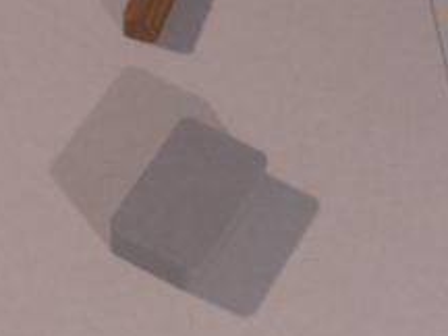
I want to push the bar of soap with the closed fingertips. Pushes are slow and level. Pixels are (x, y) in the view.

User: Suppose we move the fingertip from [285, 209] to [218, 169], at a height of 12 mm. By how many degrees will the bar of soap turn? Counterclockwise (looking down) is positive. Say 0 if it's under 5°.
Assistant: 28
